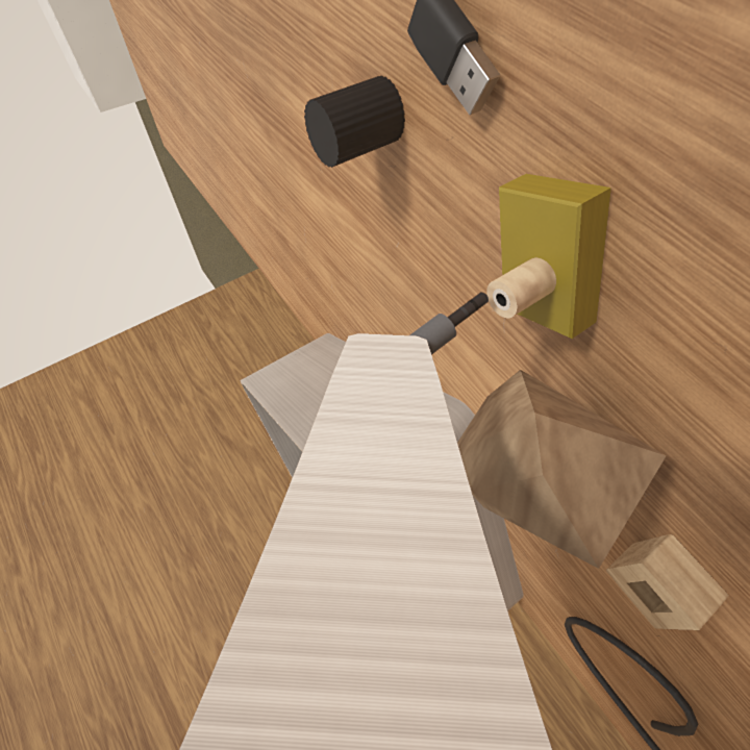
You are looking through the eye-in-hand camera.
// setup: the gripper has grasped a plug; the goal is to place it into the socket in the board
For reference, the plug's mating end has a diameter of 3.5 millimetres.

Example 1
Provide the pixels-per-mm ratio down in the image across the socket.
3.7
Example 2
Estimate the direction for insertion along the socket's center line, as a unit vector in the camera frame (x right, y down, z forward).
[0.81, -0.49, 0.32]
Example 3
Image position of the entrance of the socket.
(501, 299)
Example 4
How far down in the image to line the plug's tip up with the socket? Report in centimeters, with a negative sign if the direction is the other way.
0.30
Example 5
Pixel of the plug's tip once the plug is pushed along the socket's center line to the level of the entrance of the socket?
(492, 292)
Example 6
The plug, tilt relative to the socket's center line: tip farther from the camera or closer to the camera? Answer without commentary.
closer
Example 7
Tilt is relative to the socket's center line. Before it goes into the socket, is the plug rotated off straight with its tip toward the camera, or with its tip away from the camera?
It's rotated with its tip toward the camera.
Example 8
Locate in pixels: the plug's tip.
(485, 296)
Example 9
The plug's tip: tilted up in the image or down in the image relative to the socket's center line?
up
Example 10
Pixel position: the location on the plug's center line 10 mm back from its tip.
(458, 316)
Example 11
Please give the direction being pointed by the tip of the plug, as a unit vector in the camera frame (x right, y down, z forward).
[0.78, -0.59, 0.21]
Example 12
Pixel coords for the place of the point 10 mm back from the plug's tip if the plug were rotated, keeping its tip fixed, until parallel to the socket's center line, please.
(457, 312)
